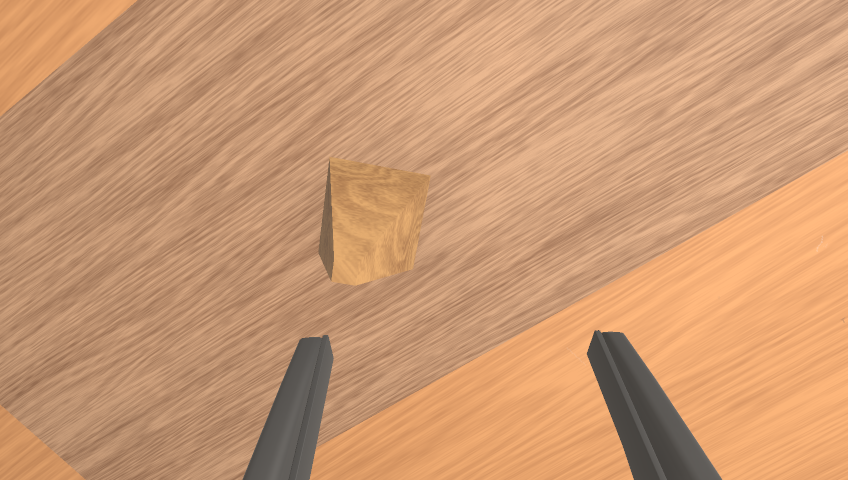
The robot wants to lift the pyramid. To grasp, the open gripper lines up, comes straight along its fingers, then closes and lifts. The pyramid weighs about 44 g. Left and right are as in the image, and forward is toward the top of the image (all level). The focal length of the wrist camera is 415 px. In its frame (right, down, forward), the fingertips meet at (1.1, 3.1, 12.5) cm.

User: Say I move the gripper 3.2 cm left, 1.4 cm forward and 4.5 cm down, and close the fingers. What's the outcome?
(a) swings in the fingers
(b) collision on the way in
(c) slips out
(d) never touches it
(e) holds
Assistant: e

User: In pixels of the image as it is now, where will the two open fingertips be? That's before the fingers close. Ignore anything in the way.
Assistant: (273, 255) and (470, 251)

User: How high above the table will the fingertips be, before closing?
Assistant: 4.5 cm
